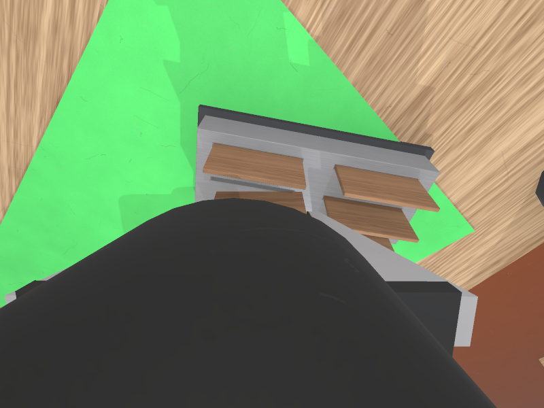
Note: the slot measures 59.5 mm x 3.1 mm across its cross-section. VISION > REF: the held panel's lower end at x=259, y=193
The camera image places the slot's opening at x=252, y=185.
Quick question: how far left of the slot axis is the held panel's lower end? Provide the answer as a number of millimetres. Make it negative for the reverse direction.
-5.2
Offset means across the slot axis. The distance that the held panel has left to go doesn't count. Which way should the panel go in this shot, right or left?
It should go left.
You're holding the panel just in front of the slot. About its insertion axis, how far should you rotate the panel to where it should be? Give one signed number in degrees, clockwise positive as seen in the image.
+10°
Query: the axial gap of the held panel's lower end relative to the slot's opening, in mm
7.5 mm
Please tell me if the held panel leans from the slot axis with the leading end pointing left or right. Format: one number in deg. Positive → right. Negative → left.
-1
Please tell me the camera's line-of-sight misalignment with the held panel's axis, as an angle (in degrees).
29°
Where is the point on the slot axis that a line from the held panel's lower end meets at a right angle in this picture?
x=251, y=191
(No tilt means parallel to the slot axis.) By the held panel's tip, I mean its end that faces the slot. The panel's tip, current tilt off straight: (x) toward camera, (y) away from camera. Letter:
y
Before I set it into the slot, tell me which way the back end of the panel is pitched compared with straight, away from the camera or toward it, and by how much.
Toward the camera by 5°
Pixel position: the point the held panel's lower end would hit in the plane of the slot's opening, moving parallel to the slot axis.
x=259, y=187
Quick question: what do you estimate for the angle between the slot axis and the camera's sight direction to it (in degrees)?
32°
